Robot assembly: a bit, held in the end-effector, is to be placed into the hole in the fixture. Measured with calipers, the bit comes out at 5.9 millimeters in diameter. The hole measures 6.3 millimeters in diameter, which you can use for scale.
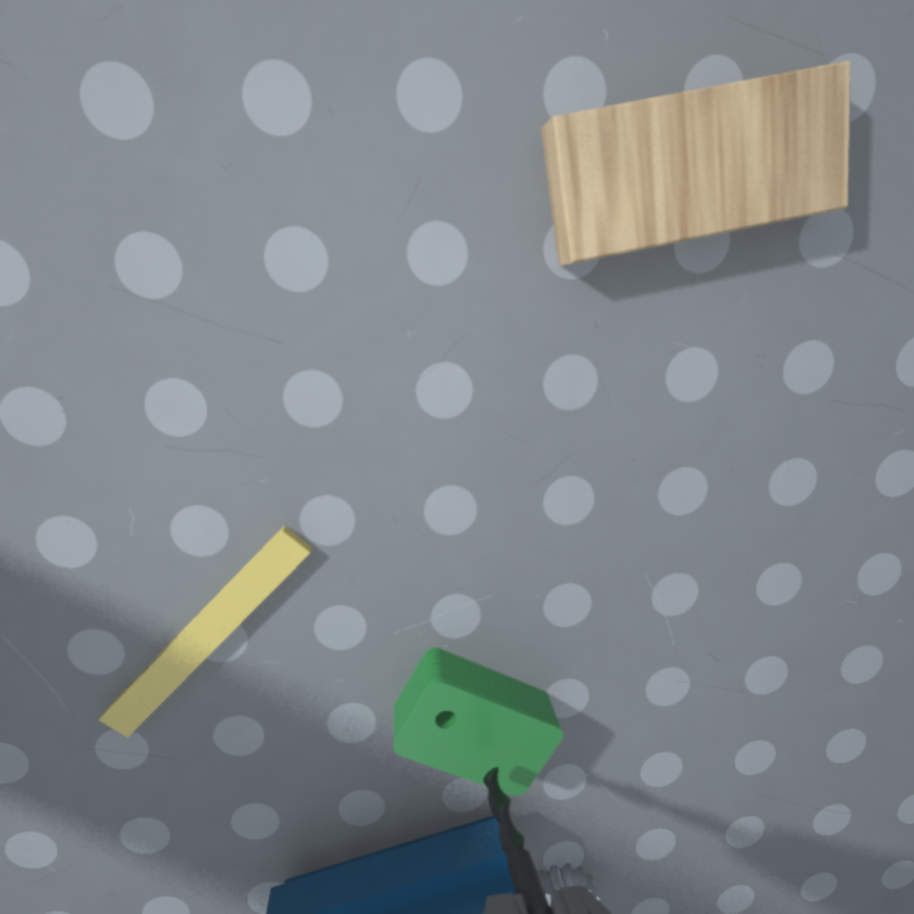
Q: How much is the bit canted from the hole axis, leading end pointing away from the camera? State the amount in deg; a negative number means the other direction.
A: 14
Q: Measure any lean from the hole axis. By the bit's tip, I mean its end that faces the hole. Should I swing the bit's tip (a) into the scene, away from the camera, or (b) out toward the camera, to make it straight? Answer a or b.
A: b
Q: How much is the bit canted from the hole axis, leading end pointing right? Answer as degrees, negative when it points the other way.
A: -4
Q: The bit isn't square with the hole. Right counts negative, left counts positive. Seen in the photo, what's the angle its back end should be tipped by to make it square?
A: 4°
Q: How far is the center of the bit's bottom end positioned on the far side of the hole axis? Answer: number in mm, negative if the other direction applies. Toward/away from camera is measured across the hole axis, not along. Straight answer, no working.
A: 16.6
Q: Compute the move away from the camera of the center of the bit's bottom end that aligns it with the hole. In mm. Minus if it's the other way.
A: -16.6
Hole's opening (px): [445, 719]
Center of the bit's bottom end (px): [491, 774]
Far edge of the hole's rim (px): [447, 728]
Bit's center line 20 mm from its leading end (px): [506, 821]
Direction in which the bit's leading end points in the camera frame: [-0.13, -0.04, 0.99]
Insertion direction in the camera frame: [-0.11, -0.29, 0.95]
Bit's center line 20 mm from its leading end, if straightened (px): [504, 839]
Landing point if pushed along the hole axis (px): [487, 758]
